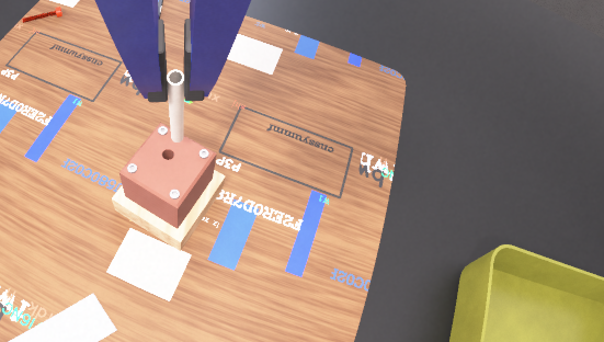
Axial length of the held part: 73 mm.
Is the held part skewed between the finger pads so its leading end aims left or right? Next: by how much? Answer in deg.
0°

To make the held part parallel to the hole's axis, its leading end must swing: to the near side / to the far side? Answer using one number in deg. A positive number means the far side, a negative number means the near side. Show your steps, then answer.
If it were straight, the held part would be seen about 33° from end-on
It's seen about 18° from end-on
Its upper end leans 33 - 18 = 15° to the near side, so its leading end points to the far side
Answer: -15

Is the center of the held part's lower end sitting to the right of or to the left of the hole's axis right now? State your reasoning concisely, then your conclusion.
Leading end at (177, 136), hole at (168, 154)
Gap along the axis ≈ 18.7 mm
Pushed straight in, it lands at (177, 154)
Its miss has a component of 9.0 px right
Scale that way ≈ 1.75 px/mm
Offset = 9.0 / 1.75 = 5.1 mm
Answer: right
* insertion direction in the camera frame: [-0.07, 0.59, 0.81]
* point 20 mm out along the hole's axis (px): (167, 135)
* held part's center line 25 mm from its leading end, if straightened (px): (177, 109)
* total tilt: 15°
